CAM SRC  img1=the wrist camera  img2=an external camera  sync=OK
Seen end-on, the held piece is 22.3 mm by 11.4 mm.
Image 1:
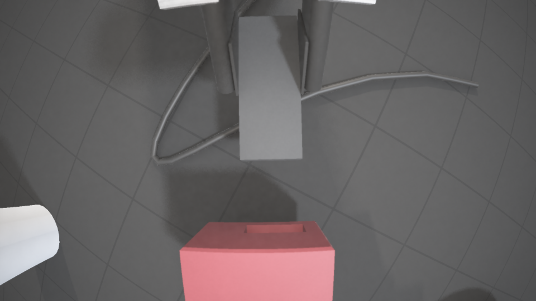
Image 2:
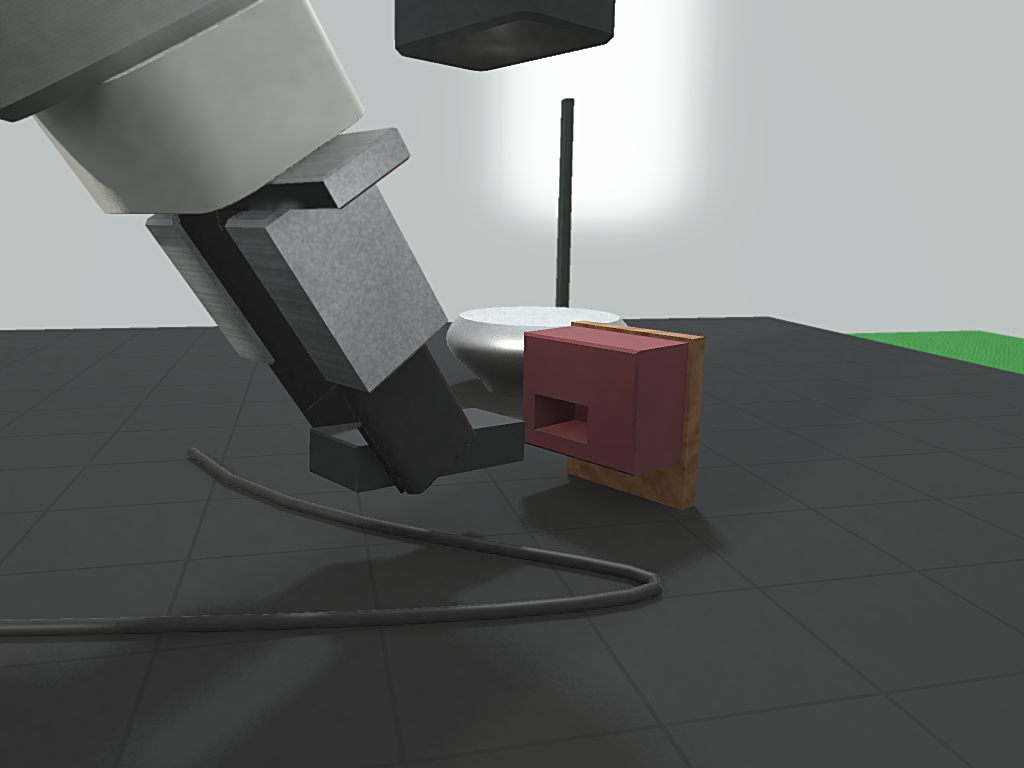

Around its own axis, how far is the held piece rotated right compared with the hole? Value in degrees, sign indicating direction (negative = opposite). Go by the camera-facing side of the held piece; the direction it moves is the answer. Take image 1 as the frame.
1

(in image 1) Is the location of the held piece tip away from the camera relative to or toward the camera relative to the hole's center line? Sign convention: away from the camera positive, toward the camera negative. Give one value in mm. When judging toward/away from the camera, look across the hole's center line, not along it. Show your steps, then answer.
Image 1: leading end at [271, 159], hole at [274, 228]
Image 2: leading end at [499, 433], hole at [560, 418]
Let g be the gap along the axis, d the offset away from image 1's camera, and s the offset to the right in image 1
s ≈ -0.9 mm
In image 1 it looks 25.7 mm out along the axis: 0.97 g + 0.26 d = 25.7
In image 2 it looks 0.3 mm across the axis (down is positive): 0.94 d - 0.34 s = 0.3
Solving: g = 26.5 mm, d = 0.0 mm
Answer: 0.0

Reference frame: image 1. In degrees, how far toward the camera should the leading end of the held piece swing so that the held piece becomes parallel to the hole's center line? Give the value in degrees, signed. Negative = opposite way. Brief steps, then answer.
If it were straight, the held piece would be seen about 90° from end-on
It's seen about 87° from end-on
Its back end leans 90 - 87 = 3° toward the camera, so its leading end points away from the camera
Answer: 3
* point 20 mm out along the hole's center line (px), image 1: [273, 177]
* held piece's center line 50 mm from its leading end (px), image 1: [268, 33]
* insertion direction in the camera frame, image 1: [0.02, 1.00, -0.03]
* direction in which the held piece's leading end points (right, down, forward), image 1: [0.02, 1.00, 0.03]
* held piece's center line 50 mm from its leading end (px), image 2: [351, 456]
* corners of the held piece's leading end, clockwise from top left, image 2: [476, 409], [525, 422], [523, 458], [475, 443]
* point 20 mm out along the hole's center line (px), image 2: [513, 428]
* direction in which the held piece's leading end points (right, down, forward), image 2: [0.73, -0.08, 0.68]
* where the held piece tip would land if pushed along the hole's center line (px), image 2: [562, 418]
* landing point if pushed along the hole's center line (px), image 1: [272, 228]
